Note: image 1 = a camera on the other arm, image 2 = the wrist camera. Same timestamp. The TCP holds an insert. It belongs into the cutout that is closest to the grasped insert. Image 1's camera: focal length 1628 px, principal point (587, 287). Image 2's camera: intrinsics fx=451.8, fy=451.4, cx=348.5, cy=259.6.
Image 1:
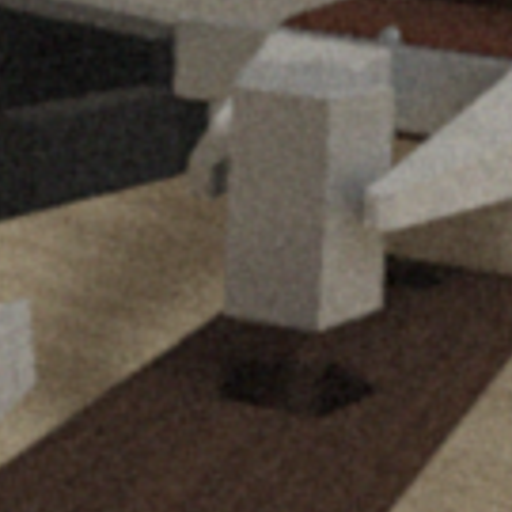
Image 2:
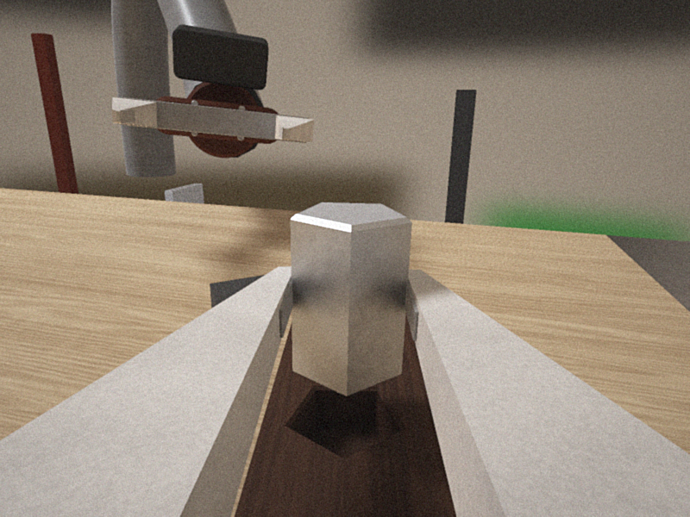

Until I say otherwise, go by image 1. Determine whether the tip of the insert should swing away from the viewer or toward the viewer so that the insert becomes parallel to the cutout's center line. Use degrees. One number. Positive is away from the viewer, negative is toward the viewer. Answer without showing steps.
0
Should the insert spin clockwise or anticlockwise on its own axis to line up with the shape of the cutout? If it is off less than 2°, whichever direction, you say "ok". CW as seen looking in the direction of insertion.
ok
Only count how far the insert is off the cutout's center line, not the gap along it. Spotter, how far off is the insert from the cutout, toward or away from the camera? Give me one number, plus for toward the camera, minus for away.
+0.8 mm
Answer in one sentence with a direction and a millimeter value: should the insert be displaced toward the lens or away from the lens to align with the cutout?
It should be displaced 0.8 mm away from the lens.
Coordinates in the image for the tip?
(296, 308)
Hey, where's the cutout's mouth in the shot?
(294, 382)
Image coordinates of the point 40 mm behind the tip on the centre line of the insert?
(307, 90)
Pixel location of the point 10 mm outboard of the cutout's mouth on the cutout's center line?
(297, 331)
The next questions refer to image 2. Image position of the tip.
(347, 366)
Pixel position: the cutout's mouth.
(345, 414)
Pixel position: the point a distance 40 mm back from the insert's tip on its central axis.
(351, 223)
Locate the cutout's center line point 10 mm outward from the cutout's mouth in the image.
(346, 383)
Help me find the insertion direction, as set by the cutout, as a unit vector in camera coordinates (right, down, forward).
[-0.02, 0.95, 0.31]
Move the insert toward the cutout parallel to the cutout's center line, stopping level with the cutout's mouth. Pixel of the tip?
(346, 412)
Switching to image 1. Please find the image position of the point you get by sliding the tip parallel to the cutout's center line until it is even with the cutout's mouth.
(292, 383)
